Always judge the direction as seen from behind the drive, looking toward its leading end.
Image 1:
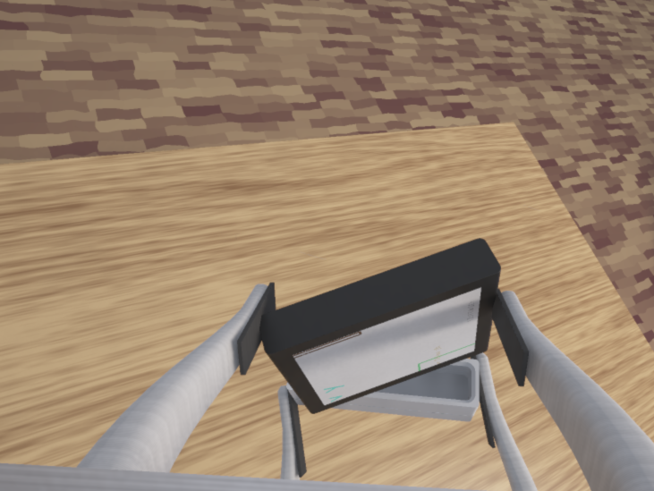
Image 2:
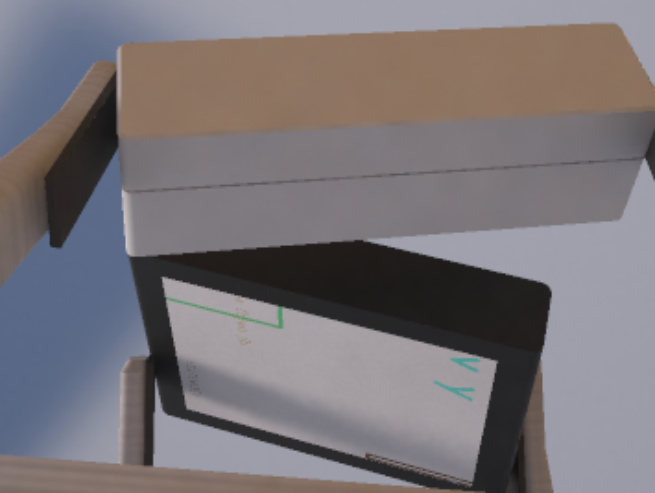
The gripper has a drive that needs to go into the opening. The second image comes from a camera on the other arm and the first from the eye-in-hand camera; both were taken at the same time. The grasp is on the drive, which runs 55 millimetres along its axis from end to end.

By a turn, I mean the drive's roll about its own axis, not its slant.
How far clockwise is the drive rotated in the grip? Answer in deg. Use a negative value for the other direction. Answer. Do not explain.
-21.0
